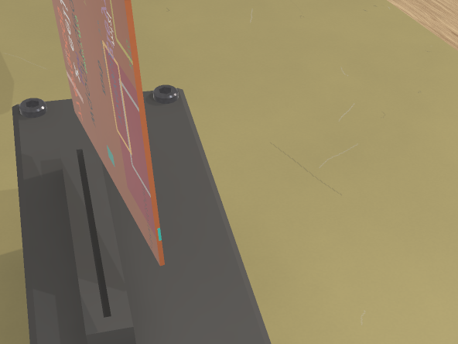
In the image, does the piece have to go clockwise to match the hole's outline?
Yes.
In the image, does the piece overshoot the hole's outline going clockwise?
No.
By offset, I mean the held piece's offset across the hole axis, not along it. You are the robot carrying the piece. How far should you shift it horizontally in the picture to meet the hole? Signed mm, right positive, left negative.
-6.0 mm
